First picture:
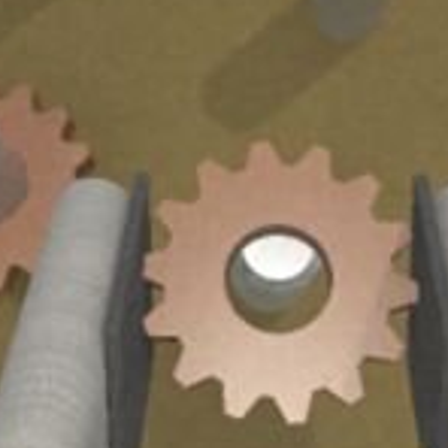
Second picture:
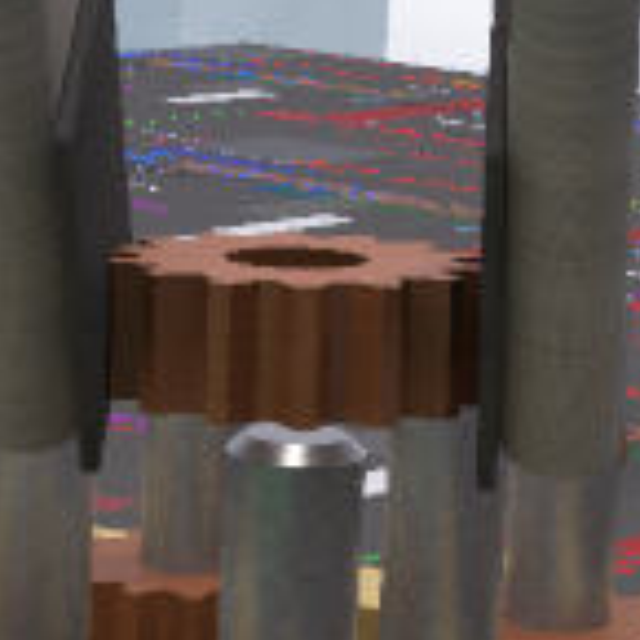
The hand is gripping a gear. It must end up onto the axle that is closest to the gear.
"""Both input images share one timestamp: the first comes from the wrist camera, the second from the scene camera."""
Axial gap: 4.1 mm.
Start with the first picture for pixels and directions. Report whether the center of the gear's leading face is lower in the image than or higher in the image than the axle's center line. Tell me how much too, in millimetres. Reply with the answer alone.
Lower, 5 mm

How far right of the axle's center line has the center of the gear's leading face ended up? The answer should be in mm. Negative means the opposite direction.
0

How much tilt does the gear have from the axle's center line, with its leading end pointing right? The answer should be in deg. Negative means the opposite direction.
1
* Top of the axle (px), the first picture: x=278, y=241
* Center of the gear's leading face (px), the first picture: x=277, y=287
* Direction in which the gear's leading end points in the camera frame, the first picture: [0.02, 0.24, 0.97]
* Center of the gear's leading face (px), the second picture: x=292, y=393
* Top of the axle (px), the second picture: x=297, y=433
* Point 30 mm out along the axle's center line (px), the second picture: x=316, y=29
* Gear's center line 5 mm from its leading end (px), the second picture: x=294, y=325
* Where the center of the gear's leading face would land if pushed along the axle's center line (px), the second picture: x=289, y=448
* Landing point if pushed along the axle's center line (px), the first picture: x=277, y=290
